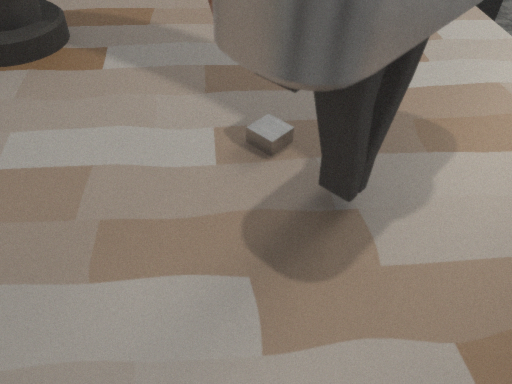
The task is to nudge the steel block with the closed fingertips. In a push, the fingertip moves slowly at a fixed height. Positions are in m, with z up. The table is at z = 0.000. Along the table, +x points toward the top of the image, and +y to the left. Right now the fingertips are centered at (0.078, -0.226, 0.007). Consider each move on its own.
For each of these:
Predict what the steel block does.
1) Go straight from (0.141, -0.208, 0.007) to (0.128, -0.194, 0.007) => It slides along with almost no turn.
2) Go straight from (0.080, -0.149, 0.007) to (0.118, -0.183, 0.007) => It slides along with almost no turn.
